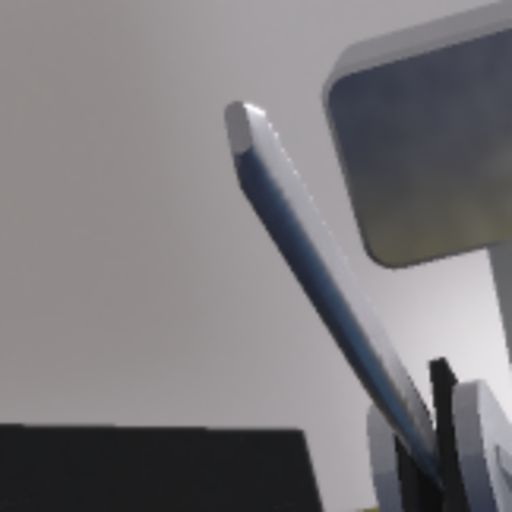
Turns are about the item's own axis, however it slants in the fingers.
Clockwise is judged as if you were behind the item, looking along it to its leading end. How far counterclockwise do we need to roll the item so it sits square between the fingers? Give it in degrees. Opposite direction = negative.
5.6

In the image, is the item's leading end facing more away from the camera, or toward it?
Toward

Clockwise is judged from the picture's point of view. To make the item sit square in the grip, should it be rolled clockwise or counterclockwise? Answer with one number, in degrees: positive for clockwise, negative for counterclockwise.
5.6

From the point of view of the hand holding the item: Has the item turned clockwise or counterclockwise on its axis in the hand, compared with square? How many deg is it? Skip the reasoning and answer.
5.6° clockwise

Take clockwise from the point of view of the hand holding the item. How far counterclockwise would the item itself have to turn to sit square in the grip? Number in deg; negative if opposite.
5.6
